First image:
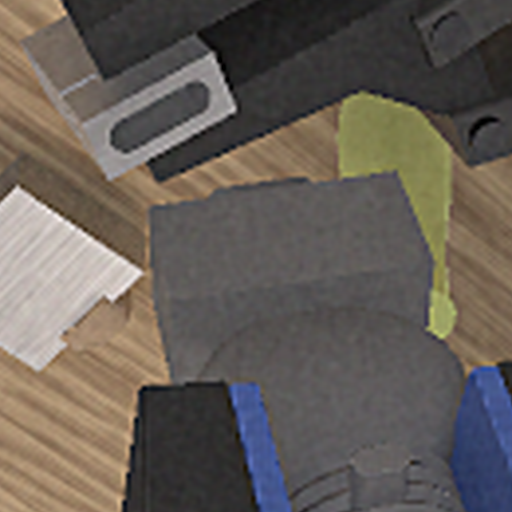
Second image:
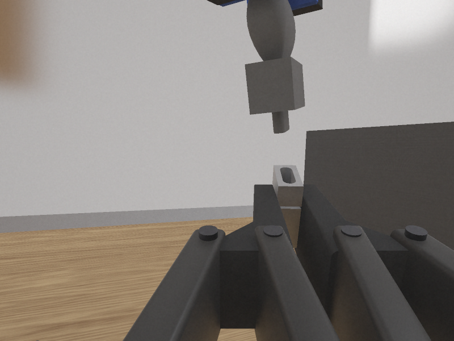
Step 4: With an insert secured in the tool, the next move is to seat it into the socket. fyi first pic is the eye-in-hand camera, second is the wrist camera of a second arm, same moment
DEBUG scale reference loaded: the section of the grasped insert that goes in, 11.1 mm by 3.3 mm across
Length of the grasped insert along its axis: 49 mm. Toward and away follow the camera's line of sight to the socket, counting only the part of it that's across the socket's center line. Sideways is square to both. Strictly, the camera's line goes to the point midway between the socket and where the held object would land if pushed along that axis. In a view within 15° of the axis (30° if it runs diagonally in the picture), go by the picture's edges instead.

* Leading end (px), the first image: (259, 194)
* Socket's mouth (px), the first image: (160, 117)
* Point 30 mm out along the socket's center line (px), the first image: (275, 253)
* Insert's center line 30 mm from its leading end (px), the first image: (330, 420)
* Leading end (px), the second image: (281, 131)
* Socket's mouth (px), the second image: (287, 175)
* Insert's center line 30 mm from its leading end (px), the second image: (272, 22)
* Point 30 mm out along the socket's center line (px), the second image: (295, 80)
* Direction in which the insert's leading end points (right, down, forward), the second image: [0.12, 0.97, 0.20]
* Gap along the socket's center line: 16.0 mm
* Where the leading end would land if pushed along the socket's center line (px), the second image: (278, 179)
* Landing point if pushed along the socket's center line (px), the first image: (200, 126)
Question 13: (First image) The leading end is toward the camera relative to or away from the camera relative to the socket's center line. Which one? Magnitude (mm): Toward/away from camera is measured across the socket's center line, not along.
Away, 4.1 mm
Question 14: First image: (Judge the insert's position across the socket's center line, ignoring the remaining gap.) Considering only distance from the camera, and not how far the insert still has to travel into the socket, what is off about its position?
It is too far from the camera
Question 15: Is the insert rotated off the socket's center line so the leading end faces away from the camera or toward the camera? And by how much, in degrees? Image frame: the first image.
Toward, 4°
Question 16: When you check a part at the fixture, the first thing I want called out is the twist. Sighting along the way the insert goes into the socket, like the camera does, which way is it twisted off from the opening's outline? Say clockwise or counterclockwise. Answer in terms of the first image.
clockwise
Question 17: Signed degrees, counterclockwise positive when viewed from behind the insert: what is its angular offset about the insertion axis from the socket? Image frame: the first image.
-17
